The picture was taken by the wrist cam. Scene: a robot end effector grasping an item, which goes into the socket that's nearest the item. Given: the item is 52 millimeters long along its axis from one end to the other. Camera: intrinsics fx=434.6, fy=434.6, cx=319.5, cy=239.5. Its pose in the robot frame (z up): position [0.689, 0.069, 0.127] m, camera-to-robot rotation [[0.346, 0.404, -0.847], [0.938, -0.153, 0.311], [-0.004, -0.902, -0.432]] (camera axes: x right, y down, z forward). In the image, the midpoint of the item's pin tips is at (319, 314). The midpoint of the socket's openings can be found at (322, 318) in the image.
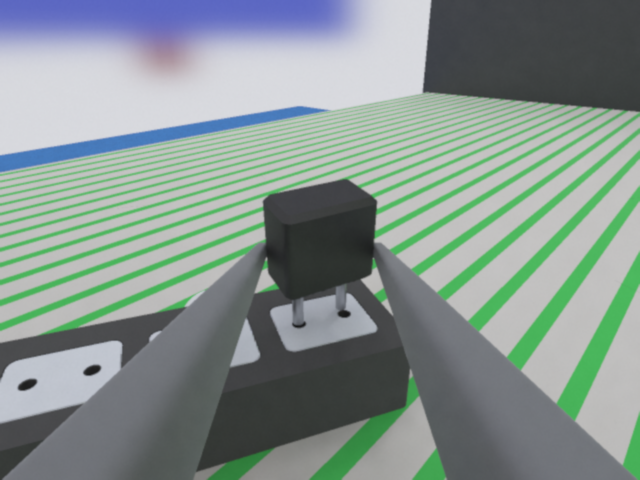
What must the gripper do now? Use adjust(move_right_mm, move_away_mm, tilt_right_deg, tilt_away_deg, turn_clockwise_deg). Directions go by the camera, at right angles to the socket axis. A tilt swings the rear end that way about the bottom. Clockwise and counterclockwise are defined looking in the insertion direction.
adjust(0.8, -1.8, 0, 5, 7)
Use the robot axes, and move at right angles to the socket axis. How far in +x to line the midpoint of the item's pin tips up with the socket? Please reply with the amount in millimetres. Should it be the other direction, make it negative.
2
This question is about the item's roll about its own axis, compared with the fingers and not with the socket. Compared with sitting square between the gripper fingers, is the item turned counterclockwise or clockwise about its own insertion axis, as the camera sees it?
Counterclockwise
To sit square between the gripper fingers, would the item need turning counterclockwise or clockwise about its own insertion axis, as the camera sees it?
Clockwise
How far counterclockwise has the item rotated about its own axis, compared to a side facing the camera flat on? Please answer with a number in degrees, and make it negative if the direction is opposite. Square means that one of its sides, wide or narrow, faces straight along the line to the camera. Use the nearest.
27
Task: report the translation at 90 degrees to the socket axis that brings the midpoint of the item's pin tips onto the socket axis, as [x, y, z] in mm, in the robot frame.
[2.0, 0.1, 0.0]
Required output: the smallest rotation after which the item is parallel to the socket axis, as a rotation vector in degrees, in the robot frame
[-2, -5, 0]
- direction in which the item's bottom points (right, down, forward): [0.00, 0.86, 0.51]
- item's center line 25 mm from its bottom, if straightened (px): (319, 259)
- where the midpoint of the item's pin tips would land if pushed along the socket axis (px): (320, 316)
